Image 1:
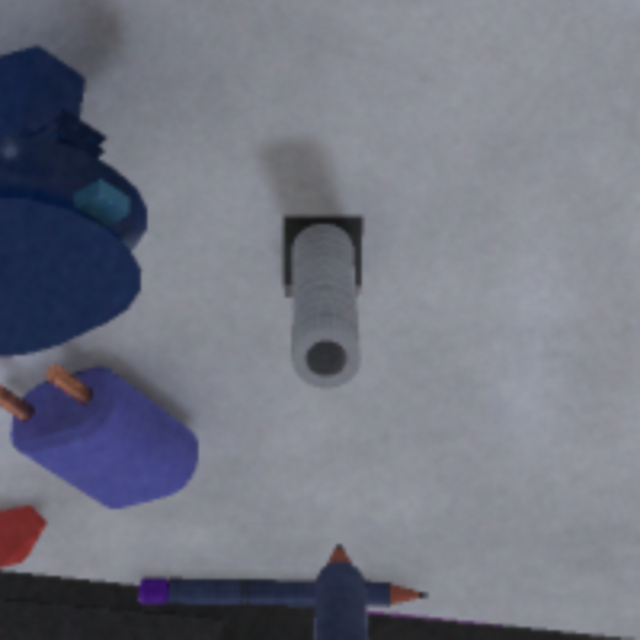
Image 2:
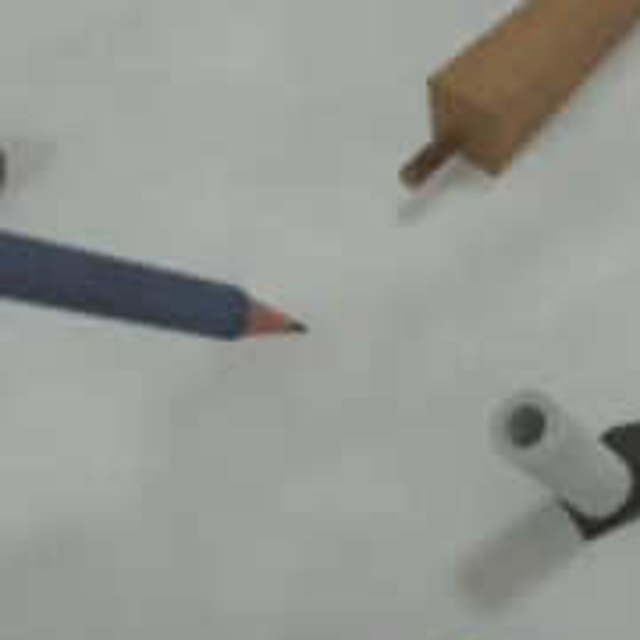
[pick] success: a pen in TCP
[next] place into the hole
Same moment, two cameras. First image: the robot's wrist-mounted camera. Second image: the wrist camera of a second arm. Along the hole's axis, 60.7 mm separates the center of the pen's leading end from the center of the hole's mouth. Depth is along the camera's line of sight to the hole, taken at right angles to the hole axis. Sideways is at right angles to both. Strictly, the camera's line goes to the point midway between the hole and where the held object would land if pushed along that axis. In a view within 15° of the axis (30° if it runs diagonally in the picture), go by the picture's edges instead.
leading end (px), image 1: x=339, y=545
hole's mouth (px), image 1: x=326, y=358
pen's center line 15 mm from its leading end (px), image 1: x=340, y=593
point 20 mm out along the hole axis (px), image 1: x=328, y=423
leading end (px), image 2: x=305, y=329
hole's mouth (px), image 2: x=524, y=426
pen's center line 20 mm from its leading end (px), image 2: x=190, y=305
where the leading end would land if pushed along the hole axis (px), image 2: x=484, y=452
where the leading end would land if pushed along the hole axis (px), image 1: x=330, y=320
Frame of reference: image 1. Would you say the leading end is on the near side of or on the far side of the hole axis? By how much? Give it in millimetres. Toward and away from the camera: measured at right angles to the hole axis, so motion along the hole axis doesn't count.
9.0 mm to the near side
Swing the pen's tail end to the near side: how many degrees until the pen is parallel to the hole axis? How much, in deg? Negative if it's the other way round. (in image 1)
-18
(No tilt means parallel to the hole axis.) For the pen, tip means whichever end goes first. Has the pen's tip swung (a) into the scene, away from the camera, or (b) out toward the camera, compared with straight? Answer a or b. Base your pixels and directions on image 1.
a
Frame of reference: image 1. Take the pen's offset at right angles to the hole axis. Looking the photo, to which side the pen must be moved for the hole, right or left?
Left
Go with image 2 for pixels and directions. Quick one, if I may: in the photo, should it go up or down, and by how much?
Up, 8.3 mm
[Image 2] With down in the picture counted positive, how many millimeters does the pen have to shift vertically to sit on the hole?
-8.3 mm
